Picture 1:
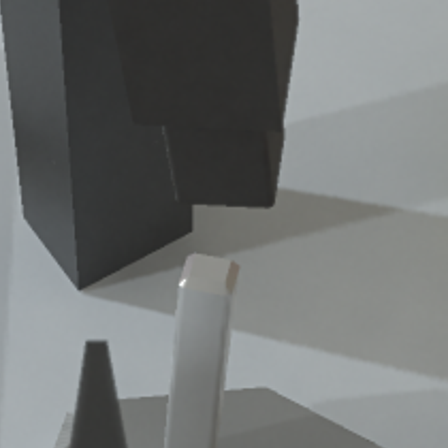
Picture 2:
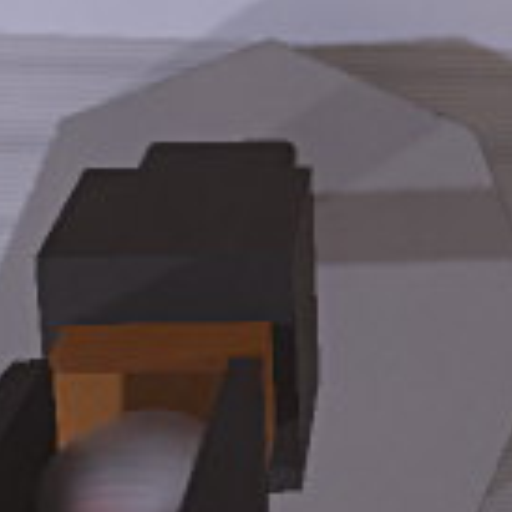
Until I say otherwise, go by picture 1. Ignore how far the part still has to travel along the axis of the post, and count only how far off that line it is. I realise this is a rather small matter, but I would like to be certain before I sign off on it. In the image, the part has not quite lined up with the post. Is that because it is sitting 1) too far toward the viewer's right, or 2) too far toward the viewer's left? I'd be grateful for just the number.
1

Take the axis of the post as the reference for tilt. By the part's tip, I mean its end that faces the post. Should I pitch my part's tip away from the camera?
No.

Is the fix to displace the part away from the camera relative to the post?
No

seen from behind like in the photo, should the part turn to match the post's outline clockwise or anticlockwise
clockwise

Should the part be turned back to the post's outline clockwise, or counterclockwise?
clockwise

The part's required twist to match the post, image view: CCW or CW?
CW

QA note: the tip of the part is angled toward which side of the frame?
Right
